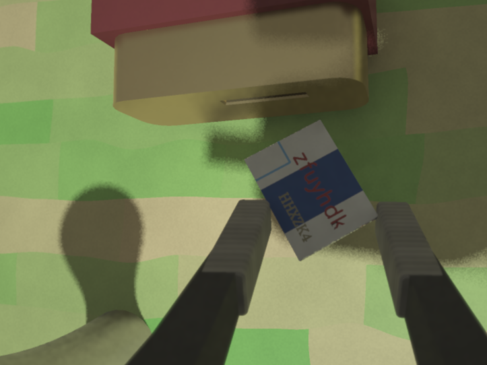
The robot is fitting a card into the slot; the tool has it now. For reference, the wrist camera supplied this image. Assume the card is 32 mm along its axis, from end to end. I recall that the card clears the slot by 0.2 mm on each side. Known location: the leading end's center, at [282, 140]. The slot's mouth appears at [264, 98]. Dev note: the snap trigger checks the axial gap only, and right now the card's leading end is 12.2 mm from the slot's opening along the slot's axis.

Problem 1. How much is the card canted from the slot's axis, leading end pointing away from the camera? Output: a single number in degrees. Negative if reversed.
12
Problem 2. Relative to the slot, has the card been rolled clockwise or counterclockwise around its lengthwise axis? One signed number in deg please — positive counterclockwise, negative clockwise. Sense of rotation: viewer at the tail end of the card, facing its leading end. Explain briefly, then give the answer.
Across its leading end, its midline runs from [244, 160] to [320, 120]
Matched to the slot, that would run from [247, 163] to [318, 116]
So it's rolled about 14° clockwise
Final answer: -14
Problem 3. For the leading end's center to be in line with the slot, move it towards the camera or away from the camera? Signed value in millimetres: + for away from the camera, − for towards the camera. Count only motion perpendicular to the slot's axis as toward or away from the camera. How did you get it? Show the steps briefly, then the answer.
Leading end at [282, 140], slot at [264, 98]
Gap along the axis ≈ 12.2 mm
Pushed straight in, it lands at [282, 98]
Its miss has a component of 1.1 px towards the camera
Scale that way ≈ 1.26 px/mm
Offset = 1.1 / 1.26 = 0.9 mm
Final answer: 0.9
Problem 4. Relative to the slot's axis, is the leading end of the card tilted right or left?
left
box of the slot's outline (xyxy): [222, 92, 307, 104]
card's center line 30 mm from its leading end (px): [335, 232]
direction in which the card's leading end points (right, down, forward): [-0.49, -0.85, 0.20]
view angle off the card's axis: 68°
